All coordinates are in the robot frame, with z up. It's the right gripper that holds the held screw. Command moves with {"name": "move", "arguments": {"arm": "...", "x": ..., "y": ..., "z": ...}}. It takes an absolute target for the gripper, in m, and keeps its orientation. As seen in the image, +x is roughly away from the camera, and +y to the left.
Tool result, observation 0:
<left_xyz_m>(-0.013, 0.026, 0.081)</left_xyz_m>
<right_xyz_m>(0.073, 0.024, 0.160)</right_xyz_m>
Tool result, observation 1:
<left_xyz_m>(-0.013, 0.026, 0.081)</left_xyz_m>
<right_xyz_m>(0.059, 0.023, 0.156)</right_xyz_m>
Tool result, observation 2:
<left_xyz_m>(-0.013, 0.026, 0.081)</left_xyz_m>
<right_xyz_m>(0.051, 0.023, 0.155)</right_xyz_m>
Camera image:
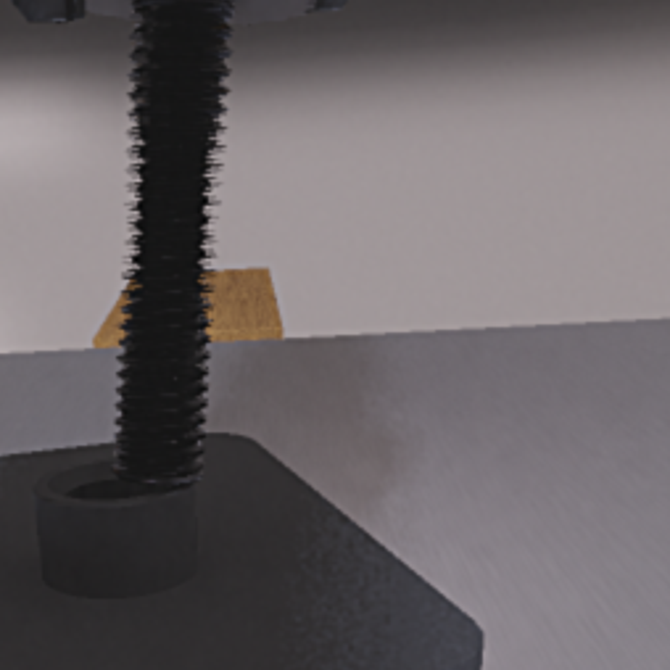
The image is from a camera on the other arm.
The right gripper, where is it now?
(0.051, 0.023, 0.155)
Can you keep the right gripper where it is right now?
{"name": "move", "arguments": {"arm": "right", "x": 0.051, "y": 0.023, "z": 0.155}}
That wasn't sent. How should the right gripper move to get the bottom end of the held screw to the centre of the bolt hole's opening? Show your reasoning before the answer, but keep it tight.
Now at (0.051, 0.023, 0.155)
Move by (0.002, 0.006, -0.001)
x: 0.051 + 0.002 = 0.053
y: 0.023 + 0.006 = 0.029
z: 0.155 - 0.001 = 0.154
Answer: {"name": "move", "arguments": {"arm": "right", "x": 0.053, "y": 0.029, "z": 0.154}}
